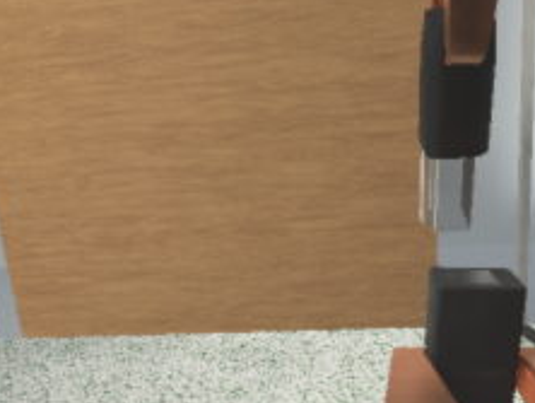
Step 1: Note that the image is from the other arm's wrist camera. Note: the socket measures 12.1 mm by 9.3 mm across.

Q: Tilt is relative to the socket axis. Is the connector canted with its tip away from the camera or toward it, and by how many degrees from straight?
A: Tip away from the camera, 16.7°

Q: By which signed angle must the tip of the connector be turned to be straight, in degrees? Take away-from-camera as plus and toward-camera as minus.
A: -16.7°

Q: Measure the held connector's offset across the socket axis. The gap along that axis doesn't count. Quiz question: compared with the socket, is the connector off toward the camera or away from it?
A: Away from it

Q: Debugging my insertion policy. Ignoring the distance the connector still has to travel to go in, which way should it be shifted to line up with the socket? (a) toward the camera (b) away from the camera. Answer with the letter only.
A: a

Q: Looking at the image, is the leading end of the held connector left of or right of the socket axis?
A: left

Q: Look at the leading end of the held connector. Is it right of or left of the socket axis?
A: left
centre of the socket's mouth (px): [475, 276]
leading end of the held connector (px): [448, 219]
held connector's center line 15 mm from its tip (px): [452, 146]
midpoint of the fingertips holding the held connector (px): [455, 67]
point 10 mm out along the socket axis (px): [480, 224]
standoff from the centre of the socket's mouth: 9.7 mm
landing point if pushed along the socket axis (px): [445, 267]
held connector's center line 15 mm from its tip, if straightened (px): [454, 141]
